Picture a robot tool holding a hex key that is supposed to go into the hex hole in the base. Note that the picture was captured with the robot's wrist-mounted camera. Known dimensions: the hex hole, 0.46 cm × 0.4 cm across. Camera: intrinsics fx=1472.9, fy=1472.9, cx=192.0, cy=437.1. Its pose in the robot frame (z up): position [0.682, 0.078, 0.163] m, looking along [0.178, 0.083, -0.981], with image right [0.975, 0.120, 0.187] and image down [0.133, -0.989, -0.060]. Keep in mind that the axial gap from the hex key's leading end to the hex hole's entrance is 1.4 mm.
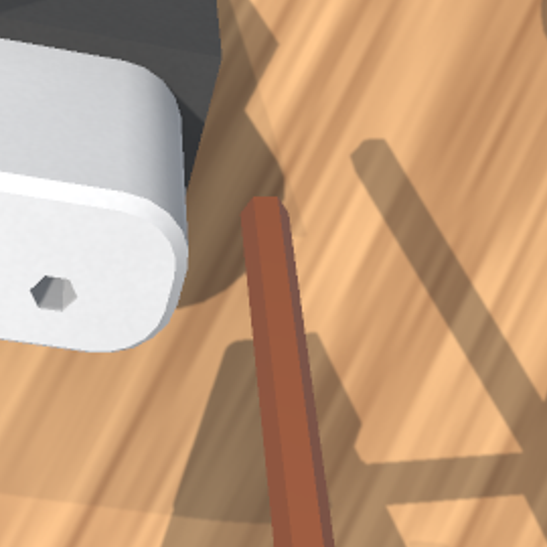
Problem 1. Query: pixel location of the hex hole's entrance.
(53, 293)

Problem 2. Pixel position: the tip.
(264, 211)

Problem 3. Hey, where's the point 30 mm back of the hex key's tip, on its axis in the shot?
(293, 452)

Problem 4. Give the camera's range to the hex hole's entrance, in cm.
14.2 cm

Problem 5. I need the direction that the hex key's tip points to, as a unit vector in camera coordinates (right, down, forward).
[-0.04, -0.72, 0.69]

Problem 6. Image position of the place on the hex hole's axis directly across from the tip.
(53, 302)

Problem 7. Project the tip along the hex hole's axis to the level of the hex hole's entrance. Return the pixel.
(263, 202)

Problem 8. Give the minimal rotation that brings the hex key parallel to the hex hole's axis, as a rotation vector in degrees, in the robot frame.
[-2, 0, 0]

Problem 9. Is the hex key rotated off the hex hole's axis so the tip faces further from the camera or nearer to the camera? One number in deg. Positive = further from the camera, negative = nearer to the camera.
-2

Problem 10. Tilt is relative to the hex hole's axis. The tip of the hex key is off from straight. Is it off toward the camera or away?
toward

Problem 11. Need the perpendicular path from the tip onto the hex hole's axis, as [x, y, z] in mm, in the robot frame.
[-17.1, -9.4, -10.4]

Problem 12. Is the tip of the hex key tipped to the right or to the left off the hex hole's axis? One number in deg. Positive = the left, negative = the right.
0

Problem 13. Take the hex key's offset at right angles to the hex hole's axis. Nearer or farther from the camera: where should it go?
farther

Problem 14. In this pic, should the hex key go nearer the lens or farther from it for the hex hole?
Farther

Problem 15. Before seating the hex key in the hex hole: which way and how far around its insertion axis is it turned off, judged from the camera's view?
counterclockwise 12°
